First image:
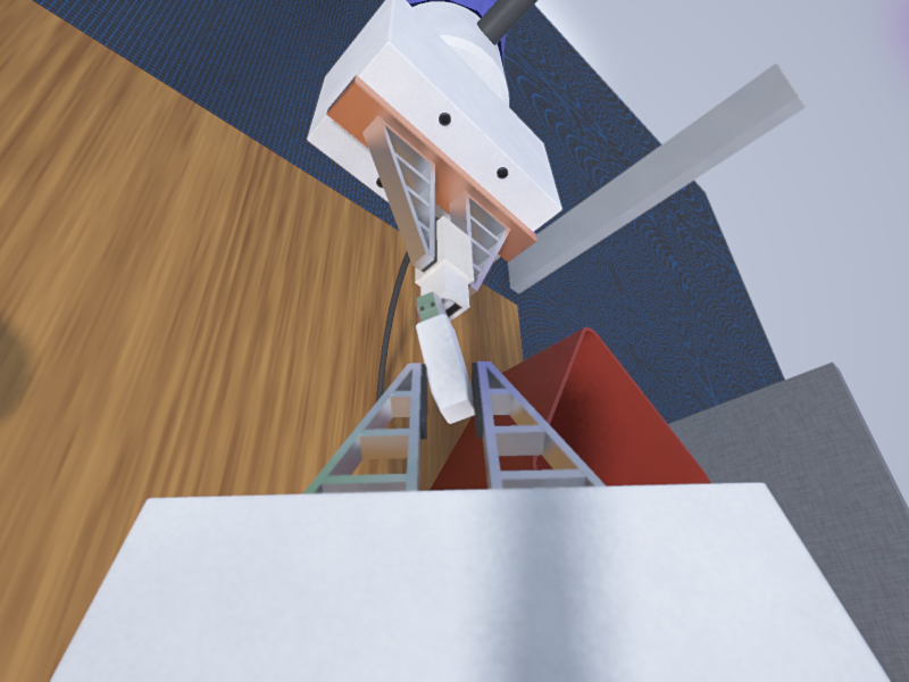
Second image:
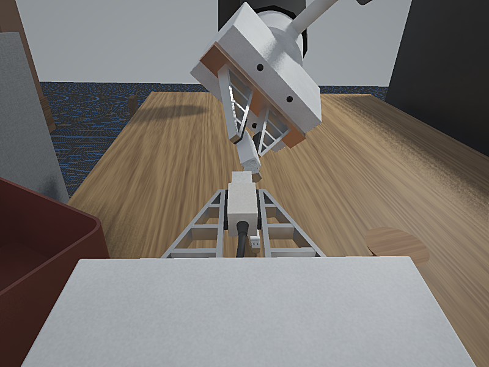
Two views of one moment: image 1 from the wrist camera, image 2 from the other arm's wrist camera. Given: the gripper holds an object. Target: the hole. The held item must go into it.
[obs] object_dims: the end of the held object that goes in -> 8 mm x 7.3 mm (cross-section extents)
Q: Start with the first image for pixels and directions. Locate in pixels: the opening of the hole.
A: (445, 308)

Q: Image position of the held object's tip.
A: (428, 301)

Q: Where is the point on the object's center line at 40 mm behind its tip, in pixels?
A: (455, 401)

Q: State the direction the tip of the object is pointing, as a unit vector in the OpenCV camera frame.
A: [-0.20, -0.73, 0.65]

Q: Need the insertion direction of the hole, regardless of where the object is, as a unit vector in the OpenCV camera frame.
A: [-0.02, -0.74, 0.67]

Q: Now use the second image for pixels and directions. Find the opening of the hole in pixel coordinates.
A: (241, 180)

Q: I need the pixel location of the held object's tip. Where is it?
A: (254, 178)

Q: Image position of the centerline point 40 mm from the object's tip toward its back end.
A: (244, 139)

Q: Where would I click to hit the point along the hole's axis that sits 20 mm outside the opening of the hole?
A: (241, 161)

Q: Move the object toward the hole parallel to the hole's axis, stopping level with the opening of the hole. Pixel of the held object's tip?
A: (254, 180)

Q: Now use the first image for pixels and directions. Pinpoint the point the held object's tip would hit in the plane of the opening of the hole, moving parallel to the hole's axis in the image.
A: (428, 297)

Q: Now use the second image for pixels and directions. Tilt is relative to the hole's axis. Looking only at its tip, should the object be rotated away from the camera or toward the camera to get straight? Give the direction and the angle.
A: Toward the camera, 8°

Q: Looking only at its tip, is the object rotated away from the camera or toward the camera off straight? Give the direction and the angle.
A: Away from the camera, 8°

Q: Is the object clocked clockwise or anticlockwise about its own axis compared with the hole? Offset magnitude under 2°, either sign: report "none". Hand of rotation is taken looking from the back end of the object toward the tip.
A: Clockwise

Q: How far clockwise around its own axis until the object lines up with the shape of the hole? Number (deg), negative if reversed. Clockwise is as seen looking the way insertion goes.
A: -27

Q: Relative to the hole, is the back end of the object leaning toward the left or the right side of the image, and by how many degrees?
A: Toward the left side, 7 degrees

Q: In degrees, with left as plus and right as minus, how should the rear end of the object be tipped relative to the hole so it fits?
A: -7°

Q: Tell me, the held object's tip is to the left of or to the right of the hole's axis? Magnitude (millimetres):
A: Right, 8 mm

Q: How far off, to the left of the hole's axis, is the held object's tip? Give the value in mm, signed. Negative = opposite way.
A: -8
